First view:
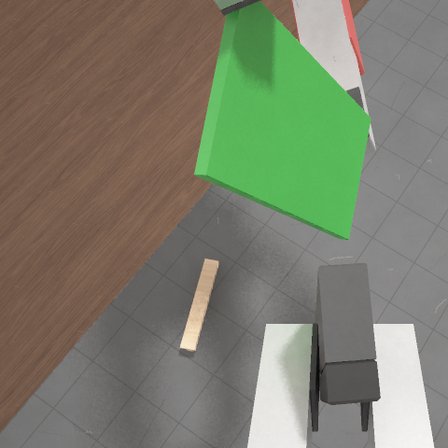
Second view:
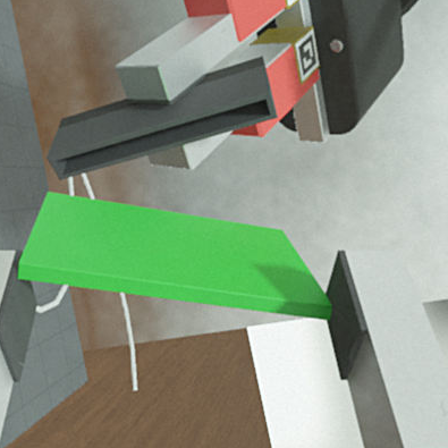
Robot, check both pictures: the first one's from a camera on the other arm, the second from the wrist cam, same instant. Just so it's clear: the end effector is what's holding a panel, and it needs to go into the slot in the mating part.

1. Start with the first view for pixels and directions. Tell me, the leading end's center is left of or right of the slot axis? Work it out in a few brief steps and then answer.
Leading end at (288, 214), slot at (333, 301)
Gap along the axis ≈ 23.8 mm
Pushed straight in, it lands at (293, 304)
Its miss has a component of 39.6 px left
Scale that way ≈ 4.04 px/mm
Offset = 39.6 / 4.04 = 9.8 mm
=> left
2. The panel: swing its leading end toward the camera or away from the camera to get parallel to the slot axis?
toward
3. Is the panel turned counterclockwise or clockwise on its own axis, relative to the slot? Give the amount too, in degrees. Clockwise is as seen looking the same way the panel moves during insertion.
clockwise, 32°
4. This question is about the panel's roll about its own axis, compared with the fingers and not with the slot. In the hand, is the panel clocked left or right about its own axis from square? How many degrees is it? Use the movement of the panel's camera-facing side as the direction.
left, 12°
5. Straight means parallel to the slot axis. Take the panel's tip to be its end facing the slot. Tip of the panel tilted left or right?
Left
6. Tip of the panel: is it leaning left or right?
Left.
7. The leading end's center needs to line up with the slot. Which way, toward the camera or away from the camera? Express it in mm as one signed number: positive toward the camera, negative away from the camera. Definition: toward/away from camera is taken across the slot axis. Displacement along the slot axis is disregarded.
-0.5
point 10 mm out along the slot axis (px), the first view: (330, 263)
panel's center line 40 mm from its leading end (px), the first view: (316, 66)
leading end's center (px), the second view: (167, 217)
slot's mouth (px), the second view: (158, 139)
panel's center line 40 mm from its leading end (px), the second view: (182, 293)
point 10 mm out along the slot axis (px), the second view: (156, 158)
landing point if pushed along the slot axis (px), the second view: (171, 165)
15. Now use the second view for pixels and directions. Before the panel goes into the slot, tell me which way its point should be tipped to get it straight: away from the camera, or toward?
Toward
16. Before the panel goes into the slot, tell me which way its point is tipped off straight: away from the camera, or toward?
Away
